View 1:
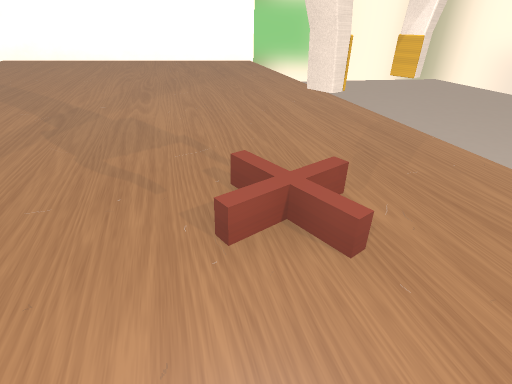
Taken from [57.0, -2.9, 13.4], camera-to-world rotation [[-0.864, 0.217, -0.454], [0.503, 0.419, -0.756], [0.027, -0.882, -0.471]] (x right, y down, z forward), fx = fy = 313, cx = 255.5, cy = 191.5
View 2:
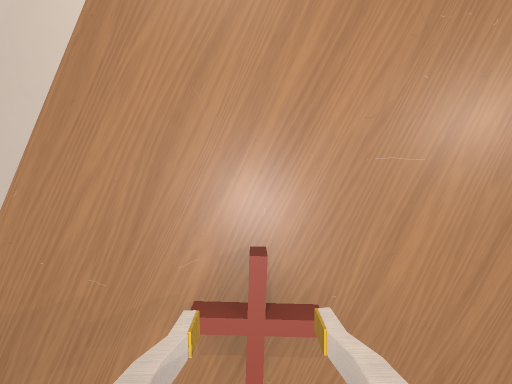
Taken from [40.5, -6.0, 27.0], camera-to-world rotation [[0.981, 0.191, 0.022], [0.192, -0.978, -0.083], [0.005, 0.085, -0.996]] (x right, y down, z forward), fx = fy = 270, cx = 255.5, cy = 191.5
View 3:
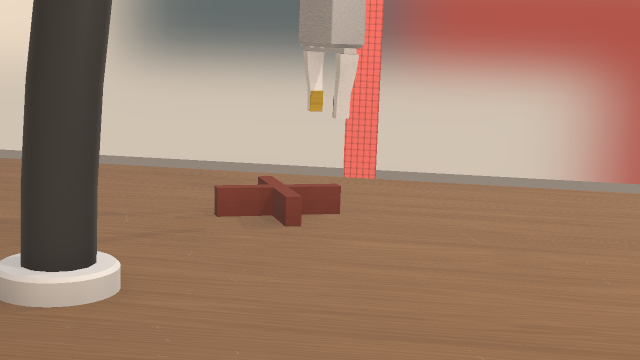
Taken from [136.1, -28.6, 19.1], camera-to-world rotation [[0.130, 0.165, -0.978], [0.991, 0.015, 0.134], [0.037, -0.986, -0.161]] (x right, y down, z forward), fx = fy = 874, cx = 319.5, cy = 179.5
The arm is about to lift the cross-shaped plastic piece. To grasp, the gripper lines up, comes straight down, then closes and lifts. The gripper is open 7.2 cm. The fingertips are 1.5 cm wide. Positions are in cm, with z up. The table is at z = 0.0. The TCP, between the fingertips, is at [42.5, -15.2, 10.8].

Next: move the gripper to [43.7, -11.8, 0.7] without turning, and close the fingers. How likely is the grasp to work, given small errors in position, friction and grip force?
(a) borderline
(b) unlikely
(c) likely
b

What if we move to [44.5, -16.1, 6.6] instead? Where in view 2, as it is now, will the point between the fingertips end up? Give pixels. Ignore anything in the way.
[279, 305]

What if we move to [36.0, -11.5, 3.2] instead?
[193, 219]

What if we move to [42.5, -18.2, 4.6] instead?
[250, 311]

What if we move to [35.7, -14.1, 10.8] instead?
[153, 283]
